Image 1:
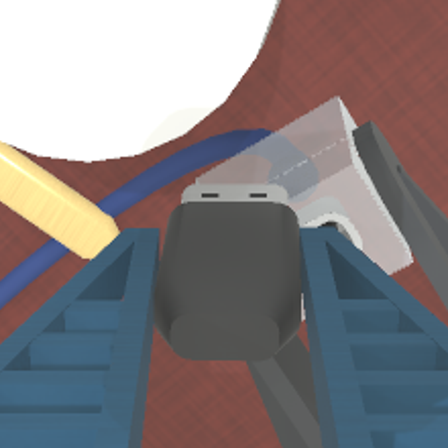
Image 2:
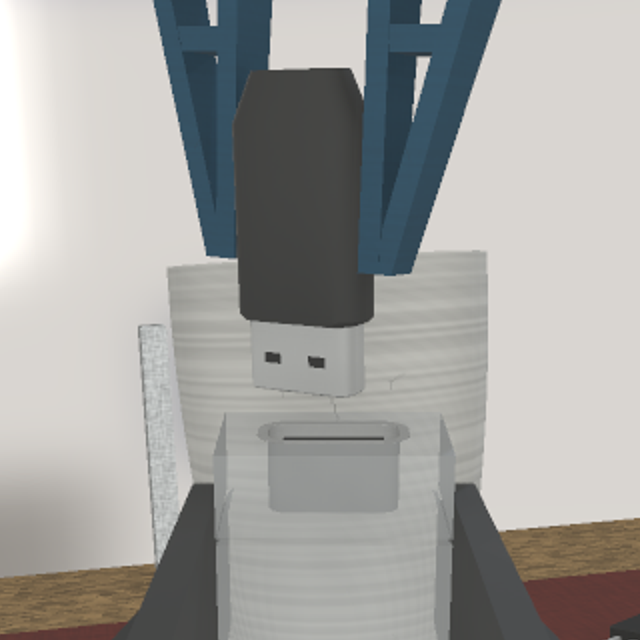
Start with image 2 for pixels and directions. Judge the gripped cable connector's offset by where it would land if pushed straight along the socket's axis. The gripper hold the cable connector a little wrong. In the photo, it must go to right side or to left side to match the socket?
Right side
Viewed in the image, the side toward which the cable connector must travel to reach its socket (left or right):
Right
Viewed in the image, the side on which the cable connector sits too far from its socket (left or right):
Left
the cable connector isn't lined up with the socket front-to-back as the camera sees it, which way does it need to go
forward, toward the camera
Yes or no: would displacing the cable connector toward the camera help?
Yes
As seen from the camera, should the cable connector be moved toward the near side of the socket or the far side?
near
